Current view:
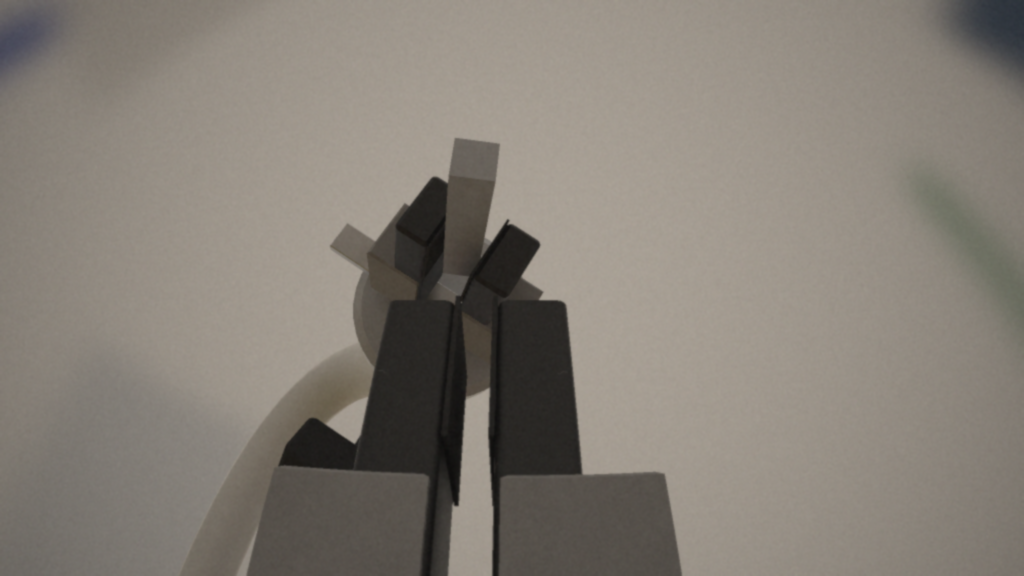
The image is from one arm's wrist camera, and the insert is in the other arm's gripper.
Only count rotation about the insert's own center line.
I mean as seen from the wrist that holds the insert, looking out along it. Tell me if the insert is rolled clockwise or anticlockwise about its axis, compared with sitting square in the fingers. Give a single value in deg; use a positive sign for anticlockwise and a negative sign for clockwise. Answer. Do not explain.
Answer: -25

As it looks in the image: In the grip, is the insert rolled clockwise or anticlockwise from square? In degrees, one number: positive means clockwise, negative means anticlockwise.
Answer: -25

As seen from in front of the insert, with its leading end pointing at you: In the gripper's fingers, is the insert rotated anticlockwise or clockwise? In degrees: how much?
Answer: Anticlockwise, 25°
